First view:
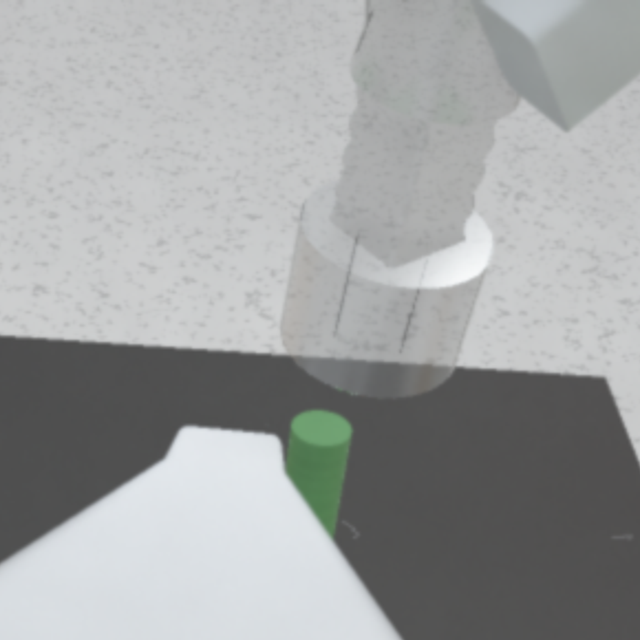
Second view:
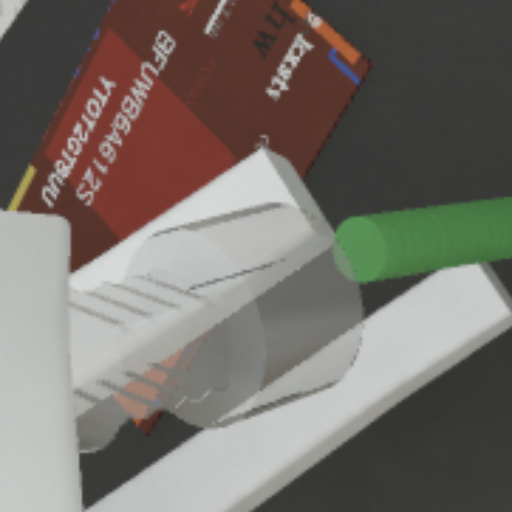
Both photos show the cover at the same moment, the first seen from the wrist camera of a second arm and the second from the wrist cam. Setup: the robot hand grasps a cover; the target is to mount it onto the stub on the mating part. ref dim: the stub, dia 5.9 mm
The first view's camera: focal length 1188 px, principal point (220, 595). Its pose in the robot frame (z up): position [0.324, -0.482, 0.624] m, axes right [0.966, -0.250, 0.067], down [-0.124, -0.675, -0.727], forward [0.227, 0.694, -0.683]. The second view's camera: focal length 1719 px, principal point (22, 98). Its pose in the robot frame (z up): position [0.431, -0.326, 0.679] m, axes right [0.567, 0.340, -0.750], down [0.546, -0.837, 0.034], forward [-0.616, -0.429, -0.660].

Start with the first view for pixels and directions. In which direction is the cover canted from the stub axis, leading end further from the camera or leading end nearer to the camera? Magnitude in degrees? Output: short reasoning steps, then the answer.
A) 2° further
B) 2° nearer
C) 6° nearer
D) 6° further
If it were straight, the cover would be seen about 60° from end-on
It's seen about 54° from end-on
Its tail end leans 60 - 54 = 6° nearer to the camera, so its leading end points further from the camera
So: D
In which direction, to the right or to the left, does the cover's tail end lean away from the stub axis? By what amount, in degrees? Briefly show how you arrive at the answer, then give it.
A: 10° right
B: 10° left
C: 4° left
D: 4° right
Leading end at (368, 340)
20 mm back along its center line: (421, 134)
If it were straight, that would be at (406, 119)
The difference has a component of 16.2 px to the right
At about 12.82 px/mm, that's 16.2 / 12.82 = 1.3 mm
Its tail end leans asin(1.3 / 20) = 4° that way, so its leading end points to the left
So: D
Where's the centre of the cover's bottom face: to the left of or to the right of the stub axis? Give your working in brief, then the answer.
Leading end at (368, 340), stub at (321, 427)
Gap along the axis ≈ 10.7 mm
Pushed straight on, it lands at (351, 437)
Its miss has a component of 31.0 px to the right
Scale that way ≈ 10.33 px/mm
Offset = 31.0 / 10.33 = 3.0 mm
So: right
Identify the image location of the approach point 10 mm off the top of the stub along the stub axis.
(335, 338)
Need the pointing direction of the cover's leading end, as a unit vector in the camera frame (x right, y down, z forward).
[-0.11, 0.64, 0.76]
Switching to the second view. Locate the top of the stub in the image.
(359, 249)
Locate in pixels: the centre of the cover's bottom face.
(289, 297)
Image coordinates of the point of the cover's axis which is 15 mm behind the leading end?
(158, 338)
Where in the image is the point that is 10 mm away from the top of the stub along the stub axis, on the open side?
(285, 260)
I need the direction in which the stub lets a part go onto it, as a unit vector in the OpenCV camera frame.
[0.75, -0.03, 0.66]
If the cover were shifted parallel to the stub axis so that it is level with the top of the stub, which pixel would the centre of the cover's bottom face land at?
(368, 283)
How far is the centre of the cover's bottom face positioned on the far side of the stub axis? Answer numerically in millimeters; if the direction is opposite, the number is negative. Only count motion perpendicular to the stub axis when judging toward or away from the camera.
-0.3
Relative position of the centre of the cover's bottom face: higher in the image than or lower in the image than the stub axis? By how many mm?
lower, 3.1 mm
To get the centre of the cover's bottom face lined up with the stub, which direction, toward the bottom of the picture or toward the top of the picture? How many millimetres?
up, 3.1 mm
